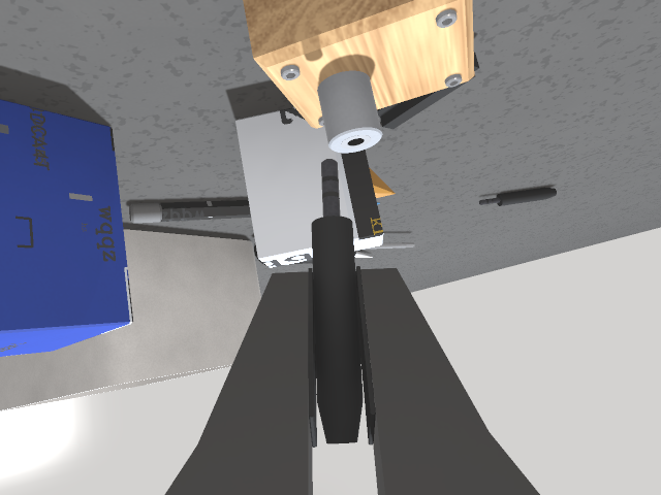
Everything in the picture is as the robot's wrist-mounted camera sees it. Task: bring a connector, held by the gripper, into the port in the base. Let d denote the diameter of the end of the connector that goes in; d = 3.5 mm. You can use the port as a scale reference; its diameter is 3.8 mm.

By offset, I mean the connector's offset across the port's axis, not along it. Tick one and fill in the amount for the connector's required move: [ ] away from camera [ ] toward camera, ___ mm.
Away from camera, 5.6 mm
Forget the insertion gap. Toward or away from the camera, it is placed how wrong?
Too much toward the camera
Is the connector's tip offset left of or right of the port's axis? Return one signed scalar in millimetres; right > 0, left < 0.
-6.5
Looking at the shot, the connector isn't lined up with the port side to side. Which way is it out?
Left
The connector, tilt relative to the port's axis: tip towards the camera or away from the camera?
Away
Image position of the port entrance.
[355, 142]
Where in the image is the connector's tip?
[329, 161]
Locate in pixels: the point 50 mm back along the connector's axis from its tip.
[340, 411]
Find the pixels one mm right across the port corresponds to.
4.5
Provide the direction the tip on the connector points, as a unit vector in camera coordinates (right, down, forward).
[-0.04, -0.95, 0.32]
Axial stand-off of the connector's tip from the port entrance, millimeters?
5.3 mm
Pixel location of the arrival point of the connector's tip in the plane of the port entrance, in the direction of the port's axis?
[324, 138]
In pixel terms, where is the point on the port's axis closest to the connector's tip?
[360, 164]
